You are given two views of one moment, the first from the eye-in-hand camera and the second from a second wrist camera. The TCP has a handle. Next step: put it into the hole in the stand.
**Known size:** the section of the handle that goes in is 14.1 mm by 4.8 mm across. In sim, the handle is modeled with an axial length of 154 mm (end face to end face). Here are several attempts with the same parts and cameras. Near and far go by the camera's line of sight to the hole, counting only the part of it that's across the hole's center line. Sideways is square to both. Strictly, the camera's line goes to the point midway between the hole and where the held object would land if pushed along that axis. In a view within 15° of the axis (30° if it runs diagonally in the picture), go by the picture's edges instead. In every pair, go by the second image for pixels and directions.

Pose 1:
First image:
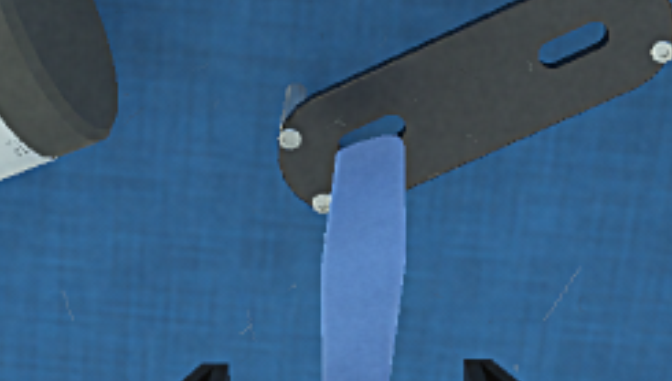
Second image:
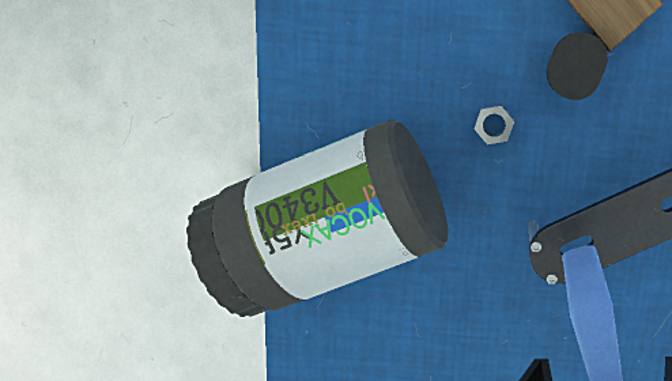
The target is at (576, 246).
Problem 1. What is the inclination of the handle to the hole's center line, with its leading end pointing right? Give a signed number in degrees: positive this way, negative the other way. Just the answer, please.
2
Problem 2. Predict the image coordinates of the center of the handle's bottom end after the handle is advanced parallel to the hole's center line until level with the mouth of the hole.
(575, 242)

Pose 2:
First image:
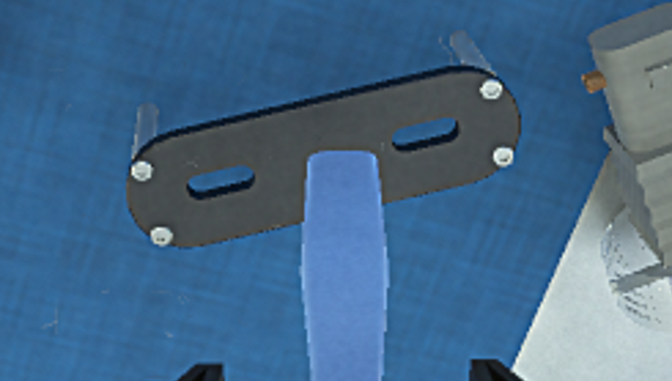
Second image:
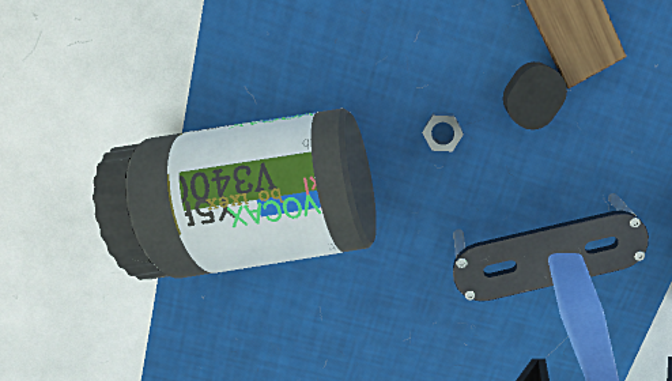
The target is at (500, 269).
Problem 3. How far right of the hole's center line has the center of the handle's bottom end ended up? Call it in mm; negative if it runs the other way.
27.7
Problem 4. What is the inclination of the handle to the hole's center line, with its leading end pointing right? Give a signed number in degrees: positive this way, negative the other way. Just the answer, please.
4
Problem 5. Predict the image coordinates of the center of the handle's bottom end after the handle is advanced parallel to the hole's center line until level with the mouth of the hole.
(556, 240)

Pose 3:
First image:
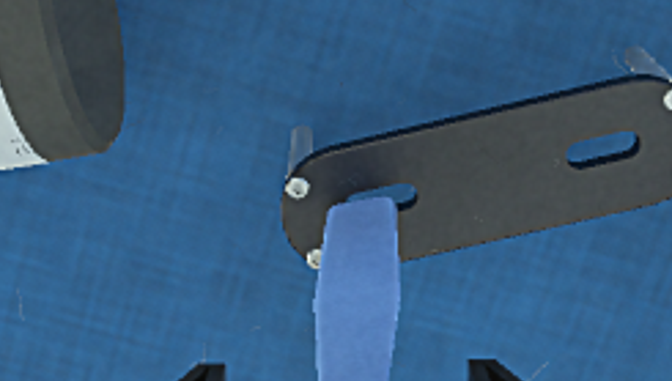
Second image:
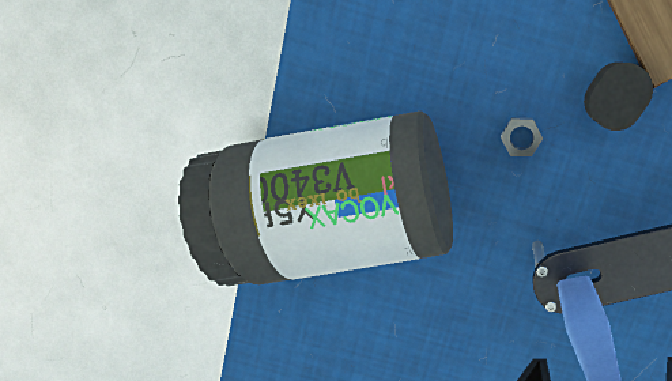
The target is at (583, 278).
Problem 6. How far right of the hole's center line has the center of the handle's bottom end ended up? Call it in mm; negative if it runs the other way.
-4.2
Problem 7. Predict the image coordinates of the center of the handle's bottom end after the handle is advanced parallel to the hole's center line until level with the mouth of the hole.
(573, 280)

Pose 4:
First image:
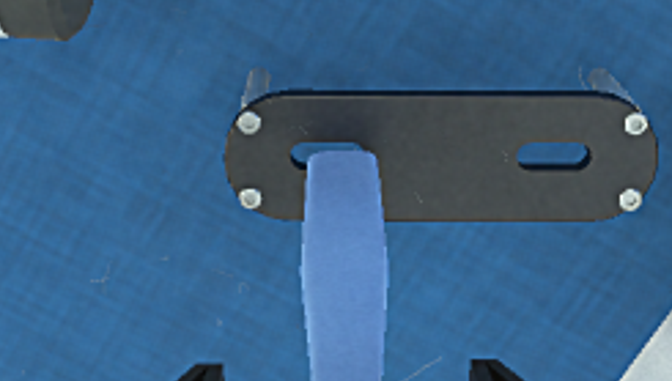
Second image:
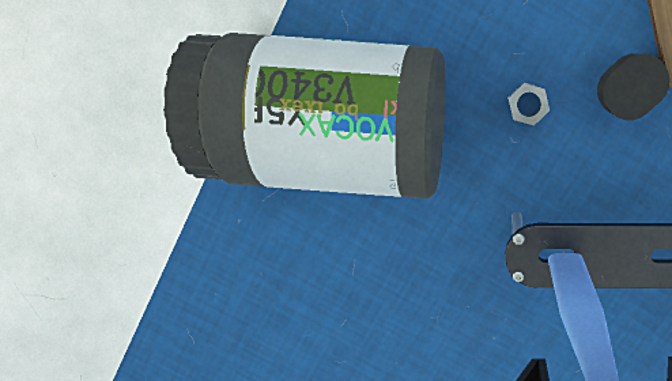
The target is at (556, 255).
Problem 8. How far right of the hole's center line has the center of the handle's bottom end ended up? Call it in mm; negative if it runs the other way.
2.9
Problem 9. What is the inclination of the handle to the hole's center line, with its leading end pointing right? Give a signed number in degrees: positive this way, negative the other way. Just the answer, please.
0
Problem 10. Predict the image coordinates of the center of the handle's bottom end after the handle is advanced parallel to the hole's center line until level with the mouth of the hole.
(564, 256)

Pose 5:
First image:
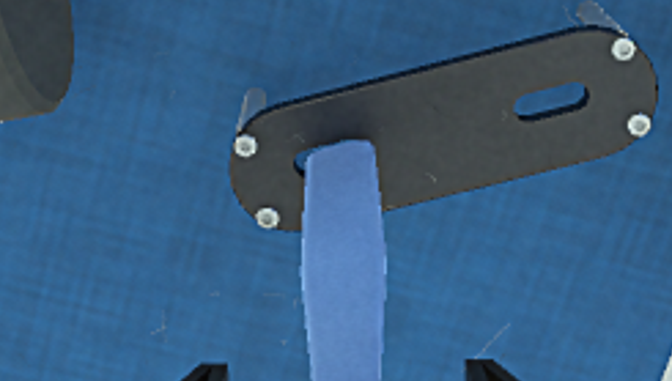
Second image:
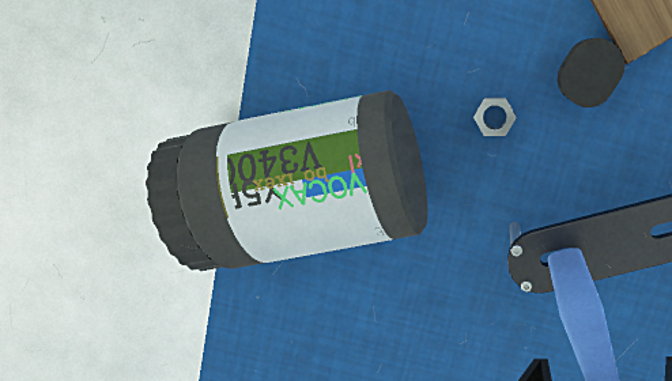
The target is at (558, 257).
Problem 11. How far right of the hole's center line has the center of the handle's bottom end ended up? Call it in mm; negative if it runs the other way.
2.6
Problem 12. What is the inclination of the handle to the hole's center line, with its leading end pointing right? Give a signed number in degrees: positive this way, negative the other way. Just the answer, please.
0
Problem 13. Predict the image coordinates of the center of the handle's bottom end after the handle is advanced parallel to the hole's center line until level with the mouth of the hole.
(563, 253)

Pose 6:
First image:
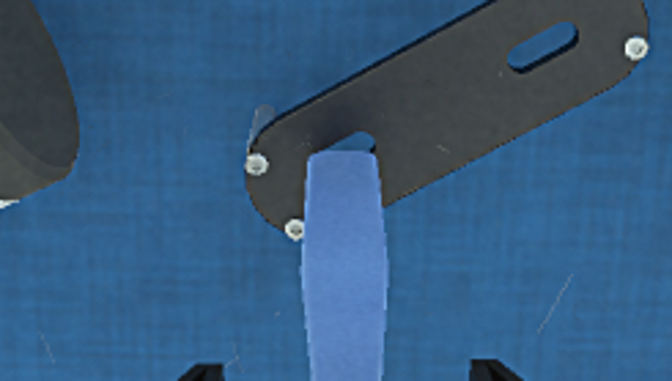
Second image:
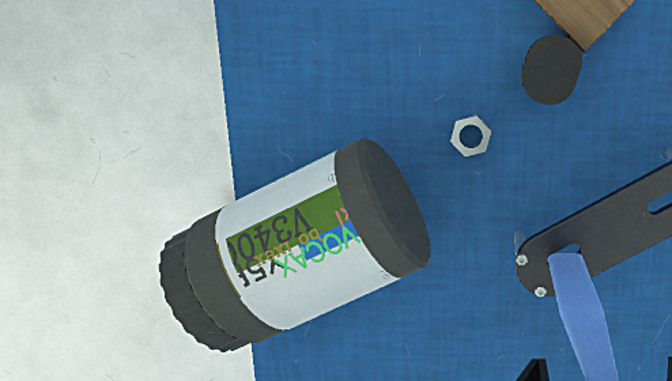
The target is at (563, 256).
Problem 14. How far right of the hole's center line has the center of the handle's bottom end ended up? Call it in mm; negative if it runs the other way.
0.2
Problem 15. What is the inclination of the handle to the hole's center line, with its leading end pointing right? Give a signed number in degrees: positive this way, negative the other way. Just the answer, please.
0
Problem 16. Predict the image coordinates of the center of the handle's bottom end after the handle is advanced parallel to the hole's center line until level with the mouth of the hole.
(564, 255)
